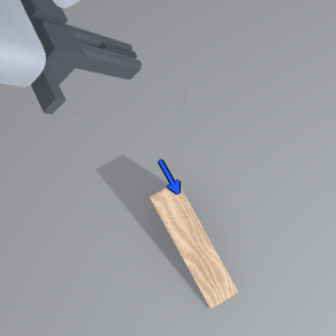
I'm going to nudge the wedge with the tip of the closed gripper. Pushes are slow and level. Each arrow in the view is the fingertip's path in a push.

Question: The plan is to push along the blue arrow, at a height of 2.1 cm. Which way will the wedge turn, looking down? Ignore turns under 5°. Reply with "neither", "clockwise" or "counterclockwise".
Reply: neither
